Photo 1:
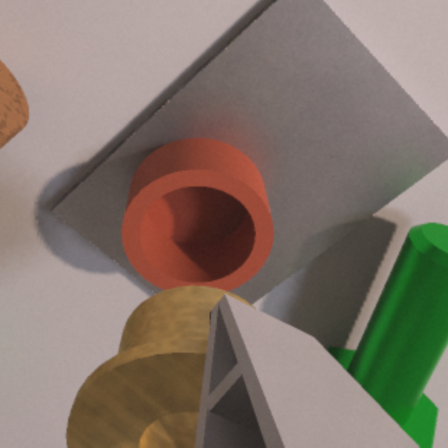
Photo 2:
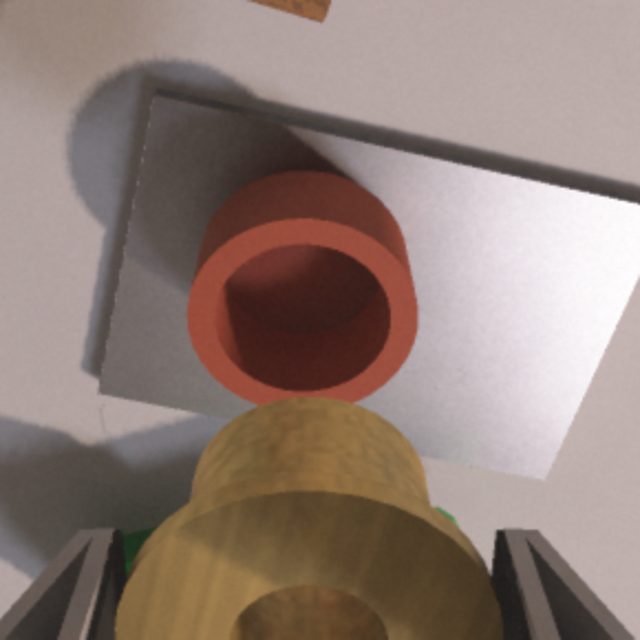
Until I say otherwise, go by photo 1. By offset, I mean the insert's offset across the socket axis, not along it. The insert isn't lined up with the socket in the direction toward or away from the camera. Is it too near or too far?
Too near

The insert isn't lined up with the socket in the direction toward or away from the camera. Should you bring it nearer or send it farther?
Farther

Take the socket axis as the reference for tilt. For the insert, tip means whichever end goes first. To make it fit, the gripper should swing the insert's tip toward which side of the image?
Left

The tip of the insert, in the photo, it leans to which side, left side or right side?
right
